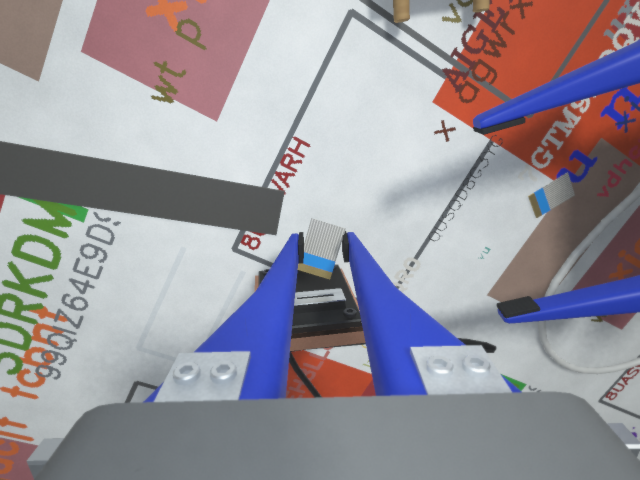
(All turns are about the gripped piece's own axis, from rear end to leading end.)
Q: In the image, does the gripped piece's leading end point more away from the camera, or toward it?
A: away
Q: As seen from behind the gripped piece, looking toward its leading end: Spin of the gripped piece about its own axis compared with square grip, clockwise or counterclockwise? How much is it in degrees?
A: clockwise, 7 deg
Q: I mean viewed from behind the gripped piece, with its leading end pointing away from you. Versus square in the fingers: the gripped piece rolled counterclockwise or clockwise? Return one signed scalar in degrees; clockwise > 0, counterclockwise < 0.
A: 7
